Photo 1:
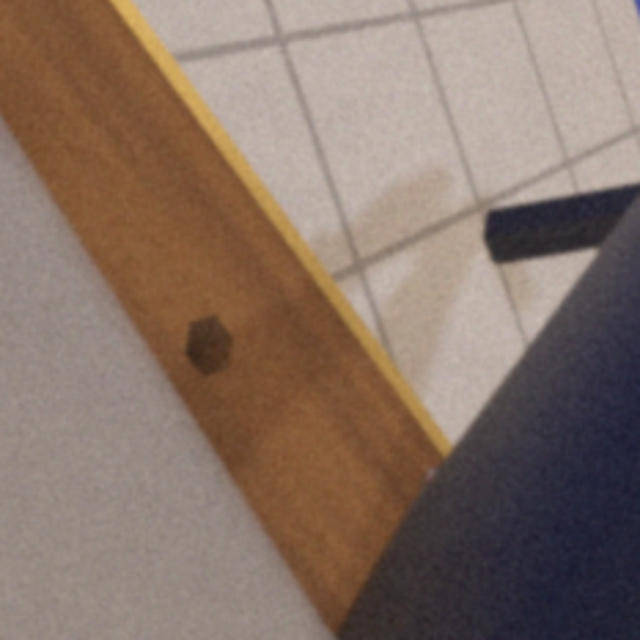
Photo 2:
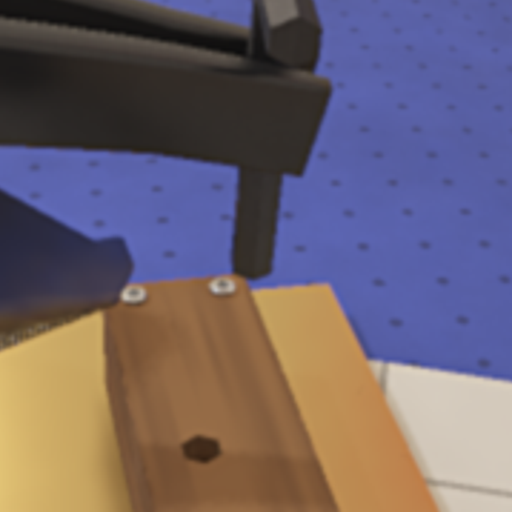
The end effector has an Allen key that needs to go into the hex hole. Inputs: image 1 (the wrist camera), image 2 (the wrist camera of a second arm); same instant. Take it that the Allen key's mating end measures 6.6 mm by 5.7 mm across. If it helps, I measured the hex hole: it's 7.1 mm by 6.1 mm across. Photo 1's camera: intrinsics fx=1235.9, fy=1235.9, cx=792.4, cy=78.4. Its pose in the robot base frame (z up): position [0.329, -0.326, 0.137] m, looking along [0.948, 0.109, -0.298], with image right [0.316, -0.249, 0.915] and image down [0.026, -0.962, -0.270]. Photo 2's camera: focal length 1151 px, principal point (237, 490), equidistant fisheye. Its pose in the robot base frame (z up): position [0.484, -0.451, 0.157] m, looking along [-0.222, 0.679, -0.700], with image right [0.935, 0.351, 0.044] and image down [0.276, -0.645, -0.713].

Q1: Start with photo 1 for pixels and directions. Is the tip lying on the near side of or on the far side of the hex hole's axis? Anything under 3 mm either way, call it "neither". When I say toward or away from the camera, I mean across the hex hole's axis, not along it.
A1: Far side
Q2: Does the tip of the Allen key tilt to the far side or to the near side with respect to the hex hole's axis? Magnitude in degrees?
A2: 3° to the near side
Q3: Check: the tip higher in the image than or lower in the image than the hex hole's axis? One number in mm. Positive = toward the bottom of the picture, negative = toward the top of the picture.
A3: -3.1
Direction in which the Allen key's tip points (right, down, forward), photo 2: [-0.07, 0.64, 0.76]
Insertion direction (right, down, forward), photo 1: [-0.92, 0.27, 0.30]
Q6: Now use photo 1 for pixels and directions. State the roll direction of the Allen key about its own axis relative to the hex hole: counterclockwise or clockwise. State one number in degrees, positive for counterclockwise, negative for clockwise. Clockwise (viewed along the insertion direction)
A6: -8
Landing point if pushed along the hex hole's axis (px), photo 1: (240, 307)
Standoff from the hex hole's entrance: 33.9 mm
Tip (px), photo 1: (495, 237)
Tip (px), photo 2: (250, 268)
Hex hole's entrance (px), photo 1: (209, 345)
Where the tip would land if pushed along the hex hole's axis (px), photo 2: (240, 444)
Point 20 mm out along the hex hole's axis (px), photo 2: (204, 349)
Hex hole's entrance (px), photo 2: (201, 449)
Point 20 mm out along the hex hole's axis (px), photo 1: (360, 305)
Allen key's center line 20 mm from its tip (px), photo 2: (262, 151)
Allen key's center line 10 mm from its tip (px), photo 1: (583, 222)
